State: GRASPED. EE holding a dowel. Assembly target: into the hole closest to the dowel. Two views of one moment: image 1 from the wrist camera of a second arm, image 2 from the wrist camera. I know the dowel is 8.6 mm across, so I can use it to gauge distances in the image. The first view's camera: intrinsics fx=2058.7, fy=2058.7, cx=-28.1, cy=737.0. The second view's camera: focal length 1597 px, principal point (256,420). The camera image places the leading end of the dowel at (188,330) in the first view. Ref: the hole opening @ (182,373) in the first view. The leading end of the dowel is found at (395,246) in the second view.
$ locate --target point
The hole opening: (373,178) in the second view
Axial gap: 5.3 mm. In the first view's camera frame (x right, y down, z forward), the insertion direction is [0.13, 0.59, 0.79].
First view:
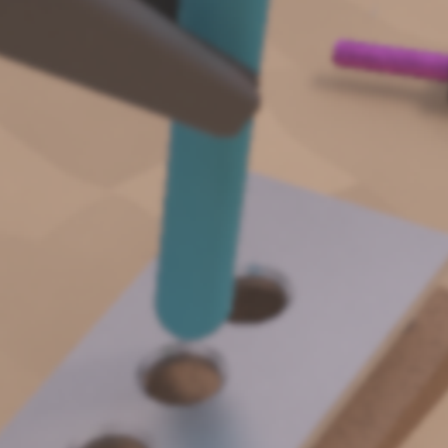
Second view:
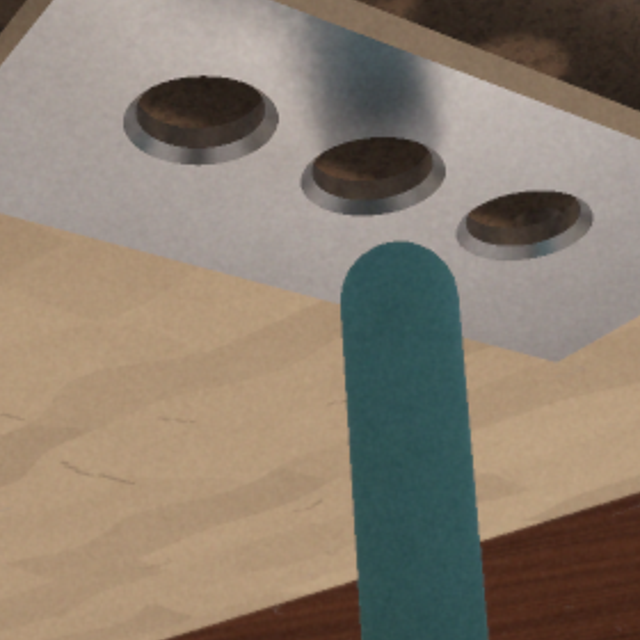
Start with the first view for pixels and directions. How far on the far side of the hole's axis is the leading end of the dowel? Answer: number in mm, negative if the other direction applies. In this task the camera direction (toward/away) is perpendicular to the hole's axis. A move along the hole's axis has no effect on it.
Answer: +1
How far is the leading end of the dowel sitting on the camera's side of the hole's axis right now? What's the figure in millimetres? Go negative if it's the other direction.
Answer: -1
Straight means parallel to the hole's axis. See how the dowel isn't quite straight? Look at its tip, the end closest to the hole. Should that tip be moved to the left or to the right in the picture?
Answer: Right
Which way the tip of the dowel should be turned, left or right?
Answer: It should be turned to the right.
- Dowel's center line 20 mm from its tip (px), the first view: (204,188)
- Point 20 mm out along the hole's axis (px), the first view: (172,236)
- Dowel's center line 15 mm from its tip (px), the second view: (409,443)
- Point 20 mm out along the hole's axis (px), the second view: (395,424)
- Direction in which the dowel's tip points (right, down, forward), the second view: [-0.05, -0.96, 0.28]
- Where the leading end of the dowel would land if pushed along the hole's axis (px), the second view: (389,184)
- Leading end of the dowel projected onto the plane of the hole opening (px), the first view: (190,365)
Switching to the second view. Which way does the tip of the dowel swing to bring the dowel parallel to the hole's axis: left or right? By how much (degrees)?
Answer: 1° left
